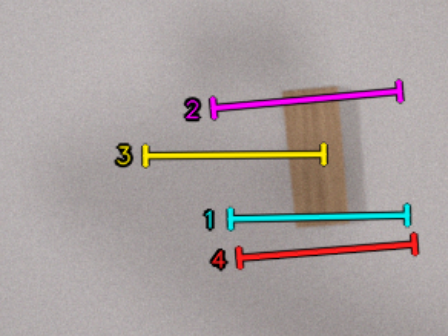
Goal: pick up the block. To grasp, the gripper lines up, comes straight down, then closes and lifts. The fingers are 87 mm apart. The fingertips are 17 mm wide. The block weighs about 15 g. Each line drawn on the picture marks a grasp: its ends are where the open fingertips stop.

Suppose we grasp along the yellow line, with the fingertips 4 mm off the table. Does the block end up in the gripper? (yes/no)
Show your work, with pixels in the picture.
Open fingertips: (145, 155) and (323, 154)
Way in: a finger hits the block at (323, 143).
Answer: no
